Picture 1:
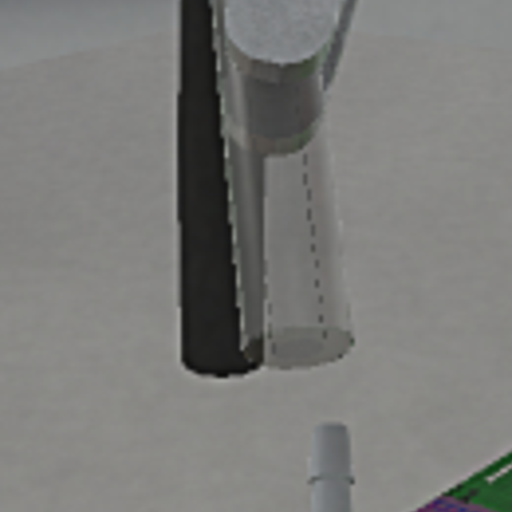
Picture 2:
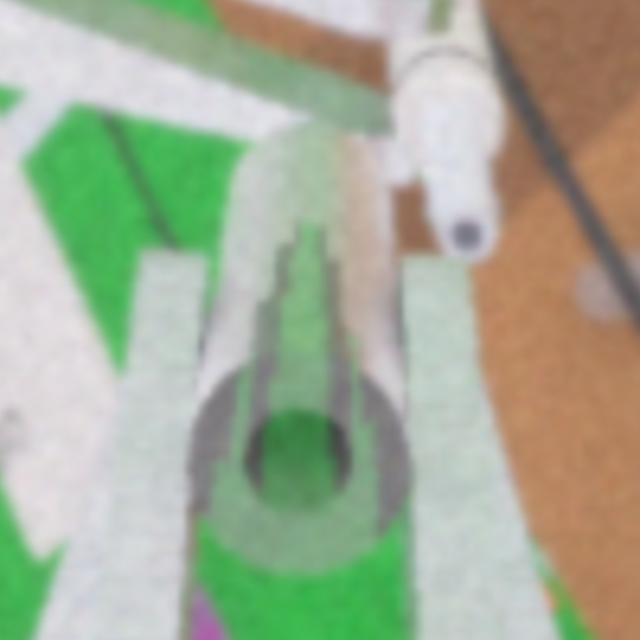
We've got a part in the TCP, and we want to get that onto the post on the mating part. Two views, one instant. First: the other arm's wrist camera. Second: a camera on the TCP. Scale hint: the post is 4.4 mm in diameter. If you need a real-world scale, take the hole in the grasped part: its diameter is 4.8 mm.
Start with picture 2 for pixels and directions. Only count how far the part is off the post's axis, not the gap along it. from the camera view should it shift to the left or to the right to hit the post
to the right
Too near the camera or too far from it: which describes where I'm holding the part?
Too near the camera.
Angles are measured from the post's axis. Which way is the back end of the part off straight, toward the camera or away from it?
Toward the camera, by 5°.
